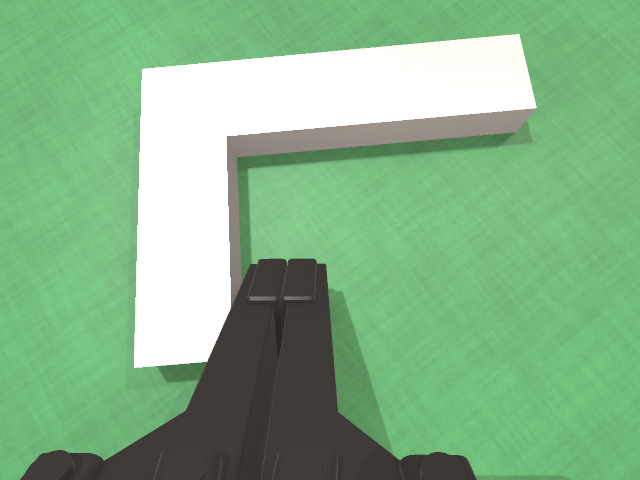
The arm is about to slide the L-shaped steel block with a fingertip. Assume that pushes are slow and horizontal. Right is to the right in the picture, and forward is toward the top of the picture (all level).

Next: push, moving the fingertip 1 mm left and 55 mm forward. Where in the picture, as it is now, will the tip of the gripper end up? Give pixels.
(288, 87)

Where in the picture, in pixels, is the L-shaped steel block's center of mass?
(286, 150)

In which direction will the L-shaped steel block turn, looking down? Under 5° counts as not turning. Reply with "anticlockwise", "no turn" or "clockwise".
no turn

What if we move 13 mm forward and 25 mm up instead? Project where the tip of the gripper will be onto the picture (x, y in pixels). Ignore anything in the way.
(276, 209)

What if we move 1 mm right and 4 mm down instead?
(295, 301)
